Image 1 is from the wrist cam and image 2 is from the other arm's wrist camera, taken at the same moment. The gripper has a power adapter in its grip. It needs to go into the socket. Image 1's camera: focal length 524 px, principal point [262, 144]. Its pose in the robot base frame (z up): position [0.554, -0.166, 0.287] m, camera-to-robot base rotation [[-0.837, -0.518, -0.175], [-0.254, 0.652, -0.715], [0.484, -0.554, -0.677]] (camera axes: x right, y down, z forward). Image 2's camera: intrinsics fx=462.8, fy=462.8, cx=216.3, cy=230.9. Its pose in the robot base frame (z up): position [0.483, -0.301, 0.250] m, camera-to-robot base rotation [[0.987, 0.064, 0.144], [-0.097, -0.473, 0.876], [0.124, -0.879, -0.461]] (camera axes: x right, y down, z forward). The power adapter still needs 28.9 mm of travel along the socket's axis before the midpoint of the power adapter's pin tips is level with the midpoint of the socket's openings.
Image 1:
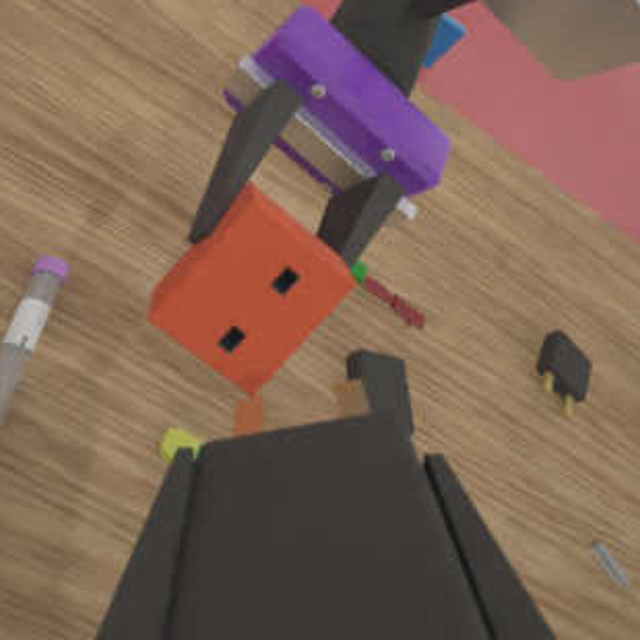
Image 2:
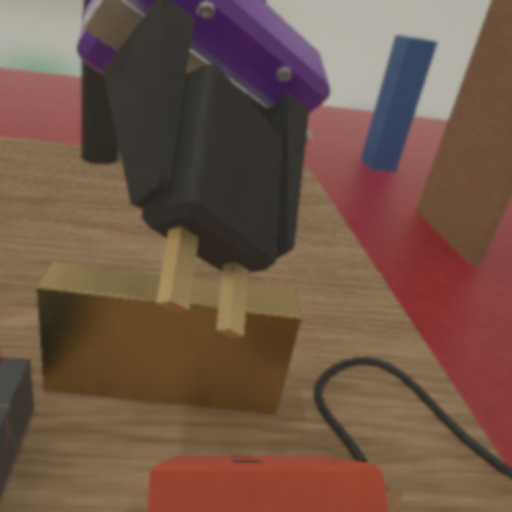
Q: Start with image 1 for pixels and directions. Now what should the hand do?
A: Tilt the power adapter's rear end 6° to the right and 3° away from the viewer, pivoting on its tip. Turn it 37° anticlockwise, as seen from its rear end. Move the power adapter 5.1 mm to the left and 7.2 mm toward the viewer. Then push it straight in.
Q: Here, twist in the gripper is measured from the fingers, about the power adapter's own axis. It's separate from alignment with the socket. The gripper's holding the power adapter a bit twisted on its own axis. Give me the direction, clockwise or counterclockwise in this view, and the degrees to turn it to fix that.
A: Clockwise, 12°
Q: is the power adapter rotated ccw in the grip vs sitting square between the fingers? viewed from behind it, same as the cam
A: yes
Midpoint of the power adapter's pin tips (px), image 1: [299, 396]
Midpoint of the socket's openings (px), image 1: [258, 310]
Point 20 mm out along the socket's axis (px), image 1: [266, 351]
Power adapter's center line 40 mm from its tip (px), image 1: [315, 564]
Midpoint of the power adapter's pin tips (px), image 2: [203, 322]
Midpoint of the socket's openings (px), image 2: [243, 458]
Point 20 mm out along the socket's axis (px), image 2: [241, 361]
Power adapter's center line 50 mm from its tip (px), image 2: [223, 151]
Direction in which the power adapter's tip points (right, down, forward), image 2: [-0.10, 0.89, -0.45]
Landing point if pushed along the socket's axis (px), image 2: [201, 458]
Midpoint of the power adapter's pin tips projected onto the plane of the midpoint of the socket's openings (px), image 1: [281, 329]
